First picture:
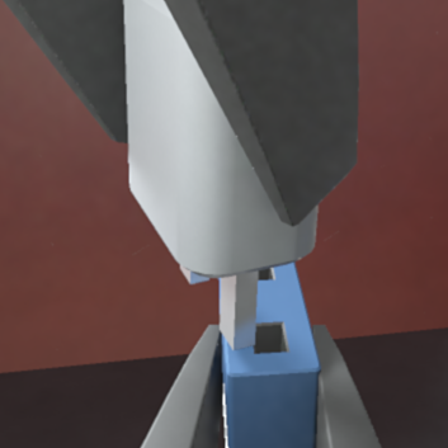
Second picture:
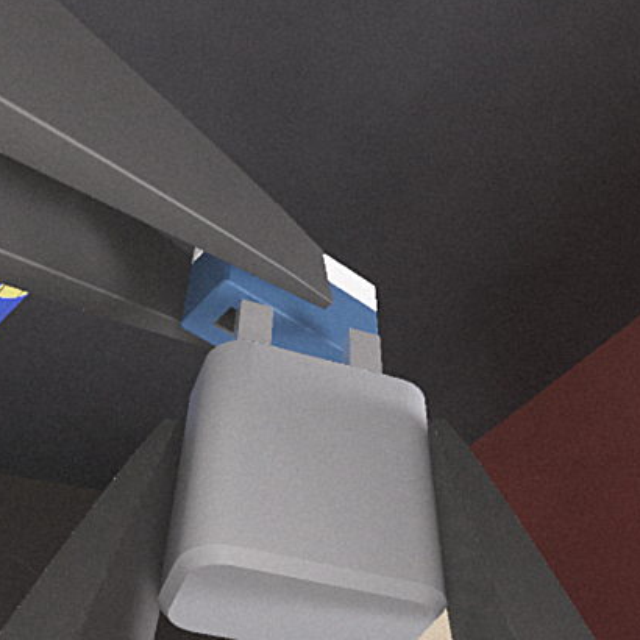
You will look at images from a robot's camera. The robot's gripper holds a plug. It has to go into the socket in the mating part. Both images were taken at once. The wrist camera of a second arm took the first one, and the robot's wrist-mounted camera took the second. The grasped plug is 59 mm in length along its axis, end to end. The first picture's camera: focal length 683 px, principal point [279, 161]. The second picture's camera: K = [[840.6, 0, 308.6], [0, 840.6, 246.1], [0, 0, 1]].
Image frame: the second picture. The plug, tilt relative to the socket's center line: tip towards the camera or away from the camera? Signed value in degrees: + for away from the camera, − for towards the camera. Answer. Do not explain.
-2
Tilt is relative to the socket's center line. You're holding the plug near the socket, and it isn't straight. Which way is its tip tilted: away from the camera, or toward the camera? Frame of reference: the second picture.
toward
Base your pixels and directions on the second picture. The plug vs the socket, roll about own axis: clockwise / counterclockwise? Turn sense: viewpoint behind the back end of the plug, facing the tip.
counterclockwise
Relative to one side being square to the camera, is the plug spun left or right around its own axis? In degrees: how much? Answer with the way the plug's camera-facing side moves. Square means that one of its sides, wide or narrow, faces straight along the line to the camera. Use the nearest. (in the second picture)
right, 19°
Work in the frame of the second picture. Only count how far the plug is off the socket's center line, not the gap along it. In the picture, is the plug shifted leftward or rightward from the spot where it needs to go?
It's shifted rightward.
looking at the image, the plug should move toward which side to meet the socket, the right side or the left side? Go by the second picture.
the left side
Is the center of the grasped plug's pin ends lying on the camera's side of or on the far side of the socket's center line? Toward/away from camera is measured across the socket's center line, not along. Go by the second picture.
camera's side
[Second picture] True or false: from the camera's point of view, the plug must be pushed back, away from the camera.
True
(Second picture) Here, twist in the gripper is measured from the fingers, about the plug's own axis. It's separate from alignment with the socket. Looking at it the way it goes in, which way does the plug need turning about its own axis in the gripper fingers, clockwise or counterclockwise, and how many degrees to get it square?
20° counterclockwise
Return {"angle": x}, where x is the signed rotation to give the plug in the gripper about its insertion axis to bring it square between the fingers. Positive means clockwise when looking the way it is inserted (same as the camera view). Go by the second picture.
{"angle": -20}
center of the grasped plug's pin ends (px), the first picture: [214, 305]
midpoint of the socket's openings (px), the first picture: [263, 300]
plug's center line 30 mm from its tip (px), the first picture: [217, 158]
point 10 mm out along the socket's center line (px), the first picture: [264, 255]
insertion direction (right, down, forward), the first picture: [-0.02, 0.91, 0.41]
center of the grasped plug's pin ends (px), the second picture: [308, 322]
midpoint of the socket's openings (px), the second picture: [283, 351]
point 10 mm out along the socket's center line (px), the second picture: [281, 388]
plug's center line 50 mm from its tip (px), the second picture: [302, 561]
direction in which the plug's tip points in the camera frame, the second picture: [0.02, -0.65, 0.76]
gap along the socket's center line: 0 mm
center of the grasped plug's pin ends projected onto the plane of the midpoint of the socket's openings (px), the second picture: [308, 321]
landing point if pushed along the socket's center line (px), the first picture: [214, 306]
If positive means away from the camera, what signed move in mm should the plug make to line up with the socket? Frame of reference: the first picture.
+2 mm
